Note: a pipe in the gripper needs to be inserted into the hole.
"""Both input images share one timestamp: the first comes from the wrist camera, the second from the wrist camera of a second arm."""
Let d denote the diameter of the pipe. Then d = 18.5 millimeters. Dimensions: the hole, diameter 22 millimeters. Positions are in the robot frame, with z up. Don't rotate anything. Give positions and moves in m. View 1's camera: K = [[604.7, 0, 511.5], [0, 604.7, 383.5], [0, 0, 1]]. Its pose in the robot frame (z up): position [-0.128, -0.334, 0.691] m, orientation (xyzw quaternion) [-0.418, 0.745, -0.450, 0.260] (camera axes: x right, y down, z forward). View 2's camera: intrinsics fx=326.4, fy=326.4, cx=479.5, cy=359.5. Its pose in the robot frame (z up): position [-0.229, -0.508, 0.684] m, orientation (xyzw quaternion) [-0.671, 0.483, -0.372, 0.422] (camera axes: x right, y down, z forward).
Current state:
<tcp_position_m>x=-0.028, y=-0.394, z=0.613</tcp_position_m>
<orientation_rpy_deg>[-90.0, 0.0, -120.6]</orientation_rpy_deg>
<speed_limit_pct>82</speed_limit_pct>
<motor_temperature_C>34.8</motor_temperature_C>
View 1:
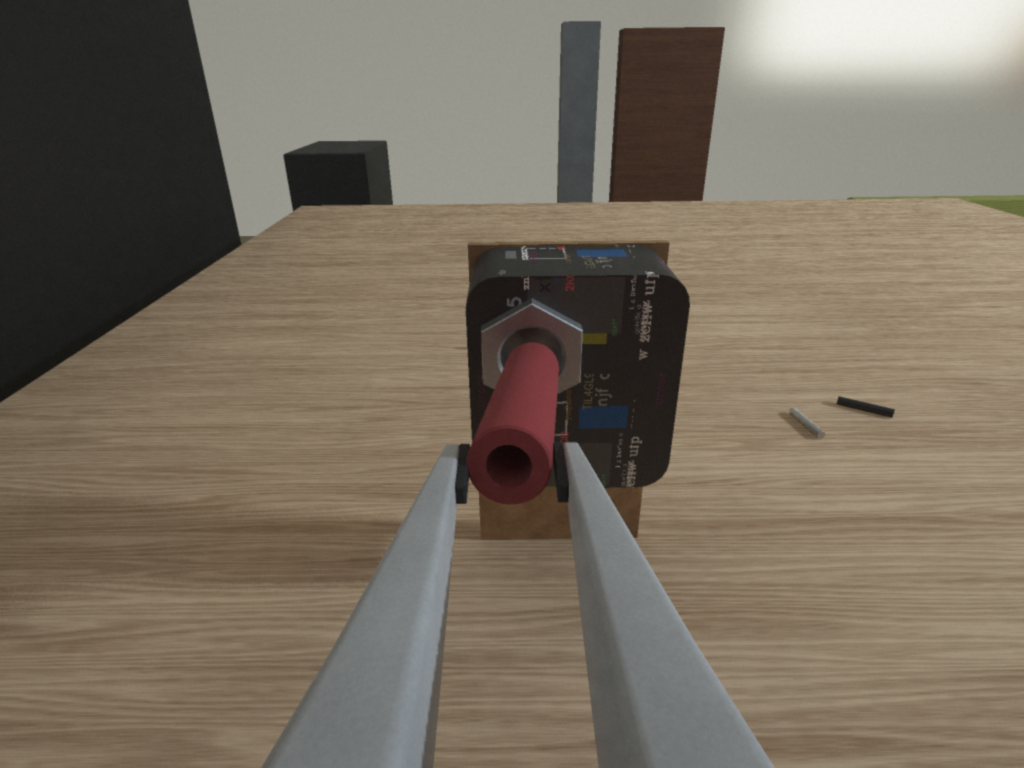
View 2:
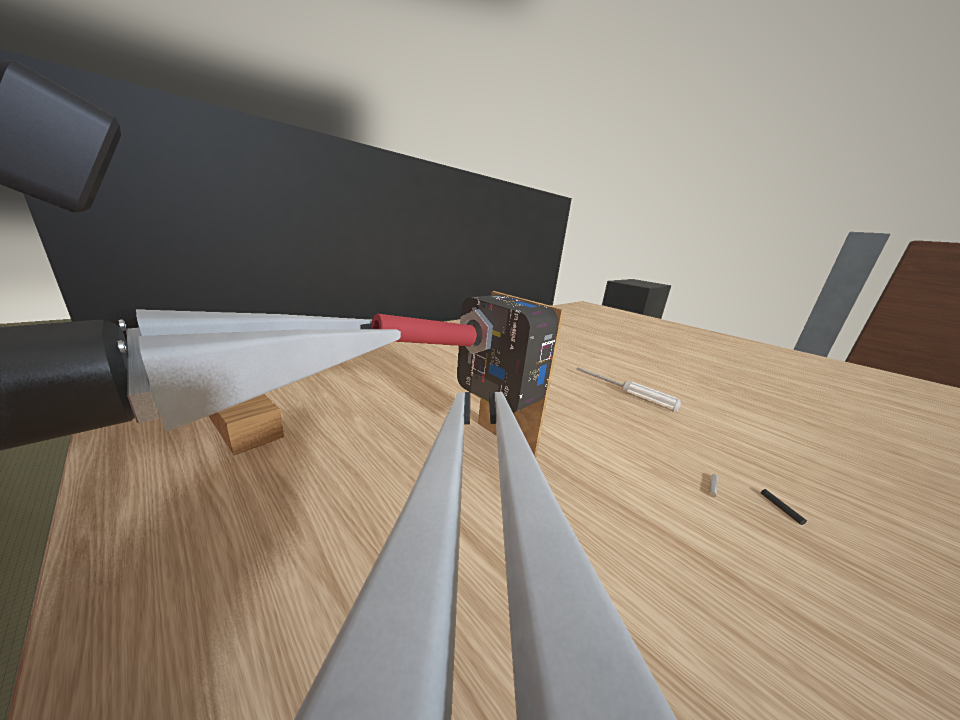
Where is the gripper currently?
x=-0.028, y=-0.394, z=0.613
